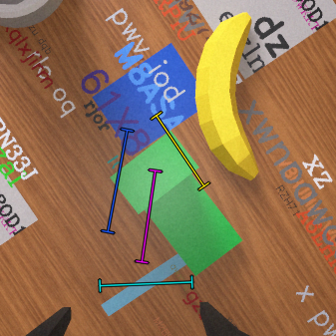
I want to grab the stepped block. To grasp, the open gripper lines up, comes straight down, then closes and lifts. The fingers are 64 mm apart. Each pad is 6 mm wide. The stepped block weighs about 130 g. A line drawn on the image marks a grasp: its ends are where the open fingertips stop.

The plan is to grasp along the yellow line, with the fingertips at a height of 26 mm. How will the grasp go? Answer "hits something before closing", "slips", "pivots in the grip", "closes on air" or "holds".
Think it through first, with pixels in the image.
Open fingertips: [156, 115] and [204, 186]
Way in: clear.
The fingers overlap it by 48 mm from their tips.
Width at the pads: 28 mm
Once gripped, the pads press on it head-on.
Weight: about 130 g
Center of mass: [166, 190], 27 mm horizontally from the middle of where it's gripped
The pads can hold that.
Answer: holds
